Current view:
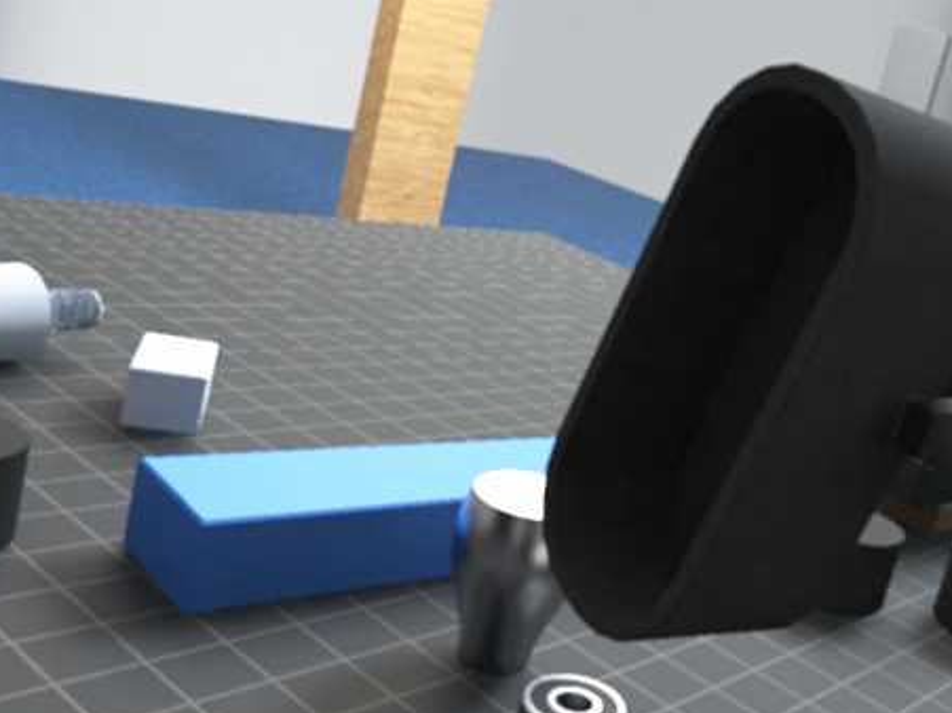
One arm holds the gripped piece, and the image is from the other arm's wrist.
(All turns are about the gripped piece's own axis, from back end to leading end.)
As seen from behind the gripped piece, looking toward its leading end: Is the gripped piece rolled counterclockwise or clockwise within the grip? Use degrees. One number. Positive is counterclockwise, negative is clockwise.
14

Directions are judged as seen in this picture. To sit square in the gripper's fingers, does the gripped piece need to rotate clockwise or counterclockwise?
counterclockwise
